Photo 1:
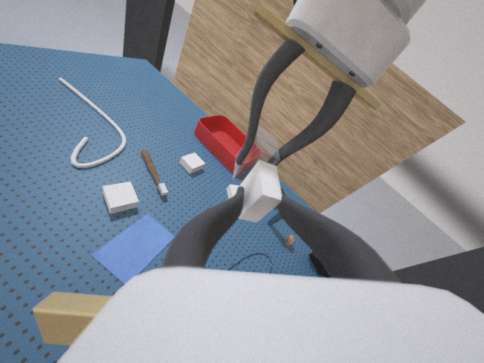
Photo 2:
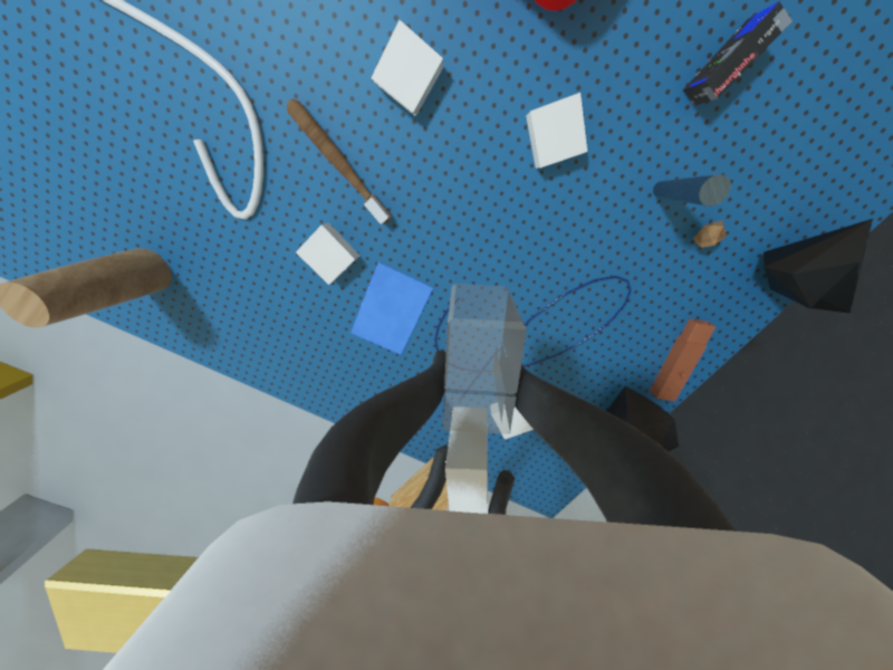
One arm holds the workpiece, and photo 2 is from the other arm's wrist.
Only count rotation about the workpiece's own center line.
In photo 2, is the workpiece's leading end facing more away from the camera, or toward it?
Toward

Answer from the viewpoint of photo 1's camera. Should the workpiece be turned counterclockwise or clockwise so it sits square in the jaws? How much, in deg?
Counterclockwise, 25°

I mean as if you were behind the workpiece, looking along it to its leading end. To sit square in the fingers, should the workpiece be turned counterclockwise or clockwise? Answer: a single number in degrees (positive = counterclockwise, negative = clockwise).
25
